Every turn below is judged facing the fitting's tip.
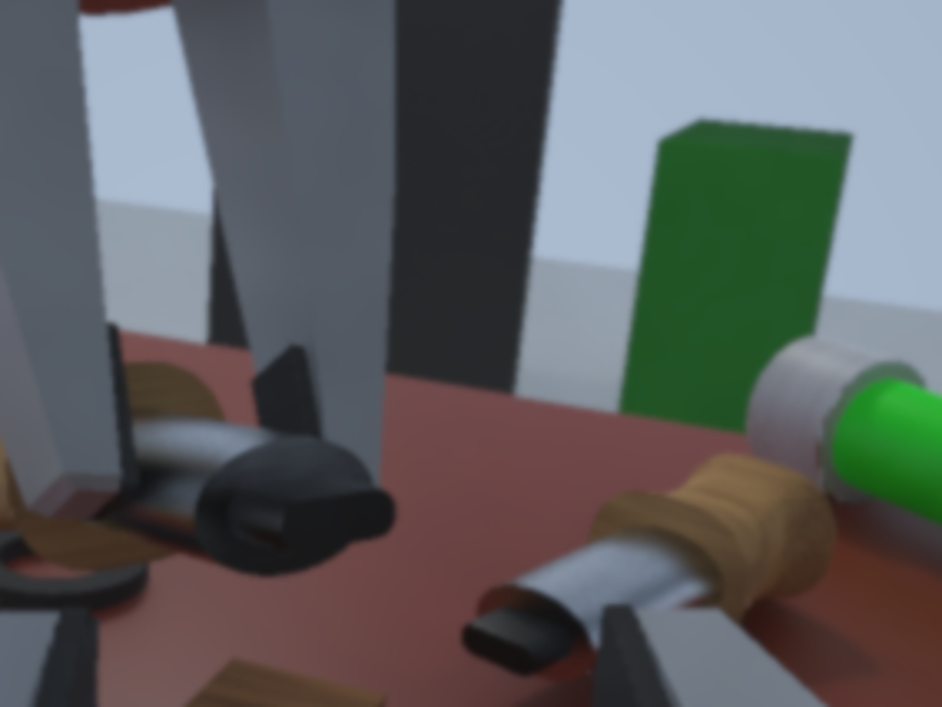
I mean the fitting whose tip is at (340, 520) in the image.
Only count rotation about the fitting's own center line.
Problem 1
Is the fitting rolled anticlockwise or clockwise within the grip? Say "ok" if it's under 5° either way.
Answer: Anticlockwise
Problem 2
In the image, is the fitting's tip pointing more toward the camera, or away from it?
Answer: Toward
